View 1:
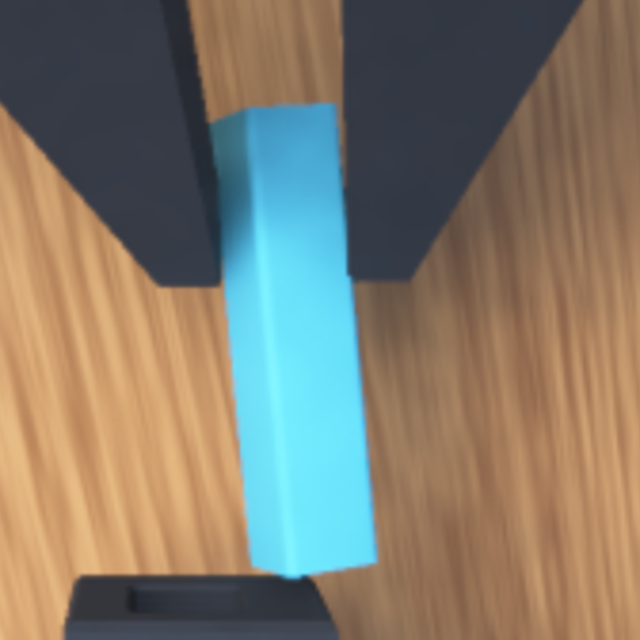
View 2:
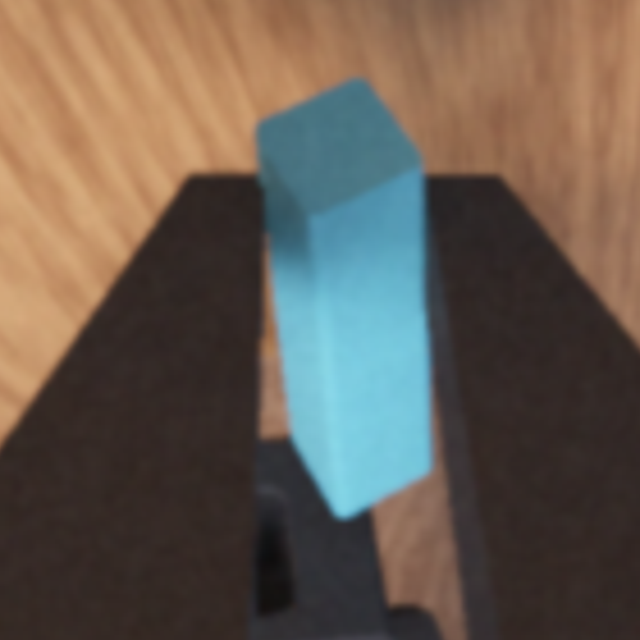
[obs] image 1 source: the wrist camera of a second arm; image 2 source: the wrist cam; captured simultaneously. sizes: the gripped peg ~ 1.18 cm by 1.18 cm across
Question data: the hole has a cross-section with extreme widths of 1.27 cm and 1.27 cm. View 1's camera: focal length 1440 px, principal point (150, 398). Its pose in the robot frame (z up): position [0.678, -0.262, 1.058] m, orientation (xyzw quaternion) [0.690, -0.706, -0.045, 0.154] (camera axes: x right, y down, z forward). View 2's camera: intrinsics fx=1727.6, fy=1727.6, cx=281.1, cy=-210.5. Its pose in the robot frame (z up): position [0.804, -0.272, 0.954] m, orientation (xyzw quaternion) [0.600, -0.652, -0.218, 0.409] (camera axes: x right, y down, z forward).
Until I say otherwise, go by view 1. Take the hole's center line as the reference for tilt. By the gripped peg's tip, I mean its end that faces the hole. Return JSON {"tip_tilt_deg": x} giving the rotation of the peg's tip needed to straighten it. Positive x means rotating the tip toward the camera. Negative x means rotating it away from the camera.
{"tip_tilt_deg": -3}
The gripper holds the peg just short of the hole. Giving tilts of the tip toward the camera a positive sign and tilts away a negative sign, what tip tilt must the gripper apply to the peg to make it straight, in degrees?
-3°
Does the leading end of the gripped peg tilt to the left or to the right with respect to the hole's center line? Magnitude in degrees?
right, 6°
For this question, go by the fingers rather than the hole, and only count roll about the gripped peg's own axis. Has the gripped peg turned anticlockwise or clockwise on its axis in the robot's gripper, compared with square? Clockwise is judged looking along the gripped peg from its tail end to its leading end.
anticlockwise
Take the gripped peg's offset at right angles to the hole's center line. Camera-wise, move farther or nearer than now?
Nearer
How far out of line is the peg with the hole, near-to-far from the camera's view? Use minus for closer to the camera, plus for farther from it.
+10 mm
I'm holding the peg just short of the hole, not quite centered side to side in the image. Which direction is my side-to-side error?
Rightward.
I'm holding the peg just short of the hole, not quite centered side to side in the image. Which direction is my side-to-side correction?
Leftward.
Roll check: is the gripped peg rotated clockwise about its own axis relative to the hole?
no
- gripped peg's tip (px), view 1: (313, 563)
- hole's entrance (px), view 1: (186, 598)
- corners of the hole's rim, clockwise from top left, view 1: (131, 585), (239, 585), (246, 612), (130, 612)
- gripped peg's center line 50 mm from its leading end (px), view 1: (273, 138)
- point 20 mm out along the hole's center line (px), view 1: (187, 421)
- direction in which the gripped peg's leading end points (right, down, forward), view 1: [0.10, 0.99, 0.05]
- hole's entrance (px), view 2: (230, 553)
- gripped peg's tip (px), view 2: (361, 448)
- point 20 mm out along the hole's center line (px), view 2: (233, 463)
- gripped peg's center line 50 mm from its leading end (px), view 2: (338, 163)
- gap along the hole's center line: 2 mm
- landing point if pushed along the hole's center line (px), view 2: (360, 457)
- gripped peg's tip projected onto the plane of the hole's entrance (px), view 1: (313, 580)
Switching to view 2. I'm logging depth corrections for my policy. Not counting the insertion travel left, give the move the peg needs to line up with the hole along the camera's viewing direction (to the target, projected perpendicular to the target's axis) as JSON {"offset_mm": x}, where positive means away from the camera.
{"offset_mm": -12}
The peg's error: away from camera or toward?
Away from the camera.
